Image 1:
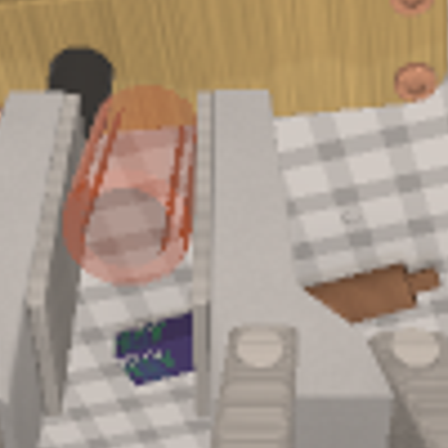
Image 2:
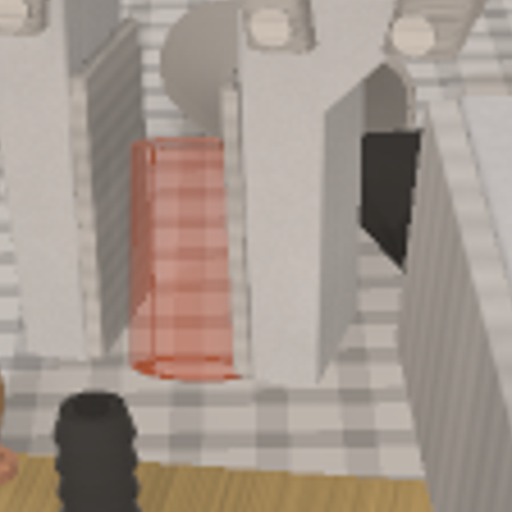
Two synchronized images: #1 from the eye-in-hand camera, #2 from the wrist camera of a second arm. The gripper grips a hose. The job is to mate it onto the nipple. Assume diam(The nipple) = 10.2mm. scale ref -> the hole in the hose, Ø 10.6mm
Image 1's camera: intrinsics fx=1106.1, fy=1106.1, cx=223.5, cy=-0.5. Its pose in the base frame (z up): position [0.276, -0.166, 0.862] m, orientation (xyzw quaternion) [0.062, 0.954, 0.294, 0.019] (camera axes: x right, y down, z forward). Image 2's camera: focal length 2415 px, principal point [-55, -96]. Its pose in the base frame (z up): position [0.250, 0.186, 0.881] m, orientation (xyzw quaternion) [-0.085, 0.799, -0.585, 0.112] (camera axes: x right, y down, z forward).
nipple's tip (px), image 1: [70, 135]
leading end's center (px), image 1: [147, 135]
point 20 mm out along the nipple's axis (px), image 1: [53, 237]
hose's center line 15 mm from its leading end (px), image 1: [136, 184]
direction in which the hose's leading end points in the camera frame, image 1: [0.03, -0.30, 0.95]
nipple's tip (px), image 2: [92, 407]
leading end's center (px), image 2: [195, 368]
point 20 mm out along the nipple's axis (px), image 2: [81, 253]
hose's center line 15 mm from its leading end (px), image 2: [196, 240]
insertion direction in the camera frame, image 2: [0.08, 0.95, 0.29]
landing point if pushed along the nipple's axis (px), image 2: [197, 402]
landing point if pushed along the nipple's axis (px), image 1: [149, 114]
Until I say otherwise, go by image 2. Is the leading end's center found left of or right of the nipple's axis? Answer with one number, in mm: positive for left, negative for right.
-12
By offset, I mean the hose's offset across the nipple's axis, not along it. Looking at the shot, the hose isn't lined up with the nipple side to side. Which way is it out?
Right
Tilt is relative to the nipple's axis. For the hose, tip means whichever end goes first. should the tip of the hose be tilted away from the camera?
yes
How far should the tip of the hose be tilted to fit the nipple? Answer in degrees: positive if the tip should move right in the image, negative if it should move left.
+4°
